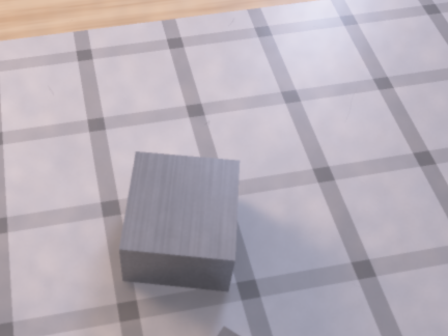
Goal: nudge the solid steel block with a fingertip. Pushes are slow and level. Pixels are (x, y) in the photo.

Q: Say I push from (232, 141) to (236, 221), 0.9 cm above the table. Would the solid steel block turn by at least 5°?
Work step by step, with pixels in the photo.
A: In the photo, it goes mostly down.
The center of mass is at (181, 220).
The push's line passes right of the center of mass.
Pushing down, right of the center of mass, turns it clockwise.
Answer: Yes
